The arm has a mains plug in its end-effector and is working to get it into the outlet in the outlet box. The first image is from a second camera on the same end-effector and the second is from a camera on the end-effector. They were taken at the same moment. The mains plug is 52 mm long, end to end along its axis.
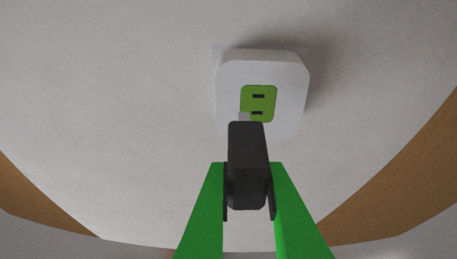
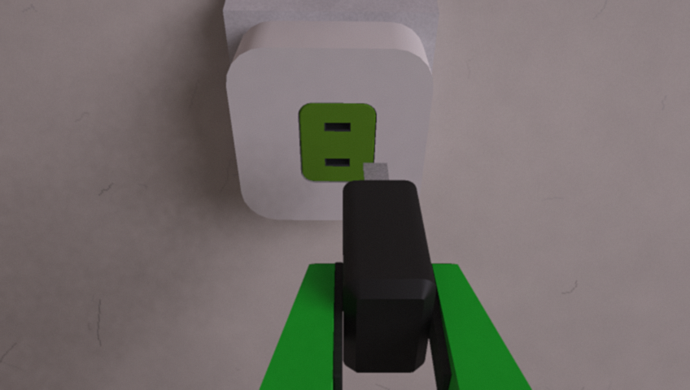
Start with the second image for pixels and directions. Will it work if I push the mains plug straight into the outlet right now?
No. Shift the mains plug 10.4 mm left and 0.7 mm toward the camera. Then guide it straight in.
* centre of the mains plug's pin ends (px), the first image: [243, 121]
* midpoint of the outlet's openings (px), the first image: [257, 104]
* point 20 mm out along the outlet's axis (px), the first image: [261, 123]
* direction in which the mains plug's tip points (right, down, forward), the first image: [0.01, -0.62, 0.78]
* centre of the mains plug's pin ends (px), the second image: [374, 183]
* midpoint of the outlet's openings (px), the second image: [337, 145]
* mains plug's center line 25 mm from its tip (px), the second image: [379, 245]
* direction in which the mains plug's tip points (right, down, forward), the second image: [-0.01, -0.61, 0.79]
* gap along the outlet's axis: 19.2 mm
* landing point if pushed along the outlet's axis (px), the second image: [371, 146]
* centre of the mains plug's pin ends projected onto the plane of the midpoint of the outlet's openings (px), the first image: [241, 104]
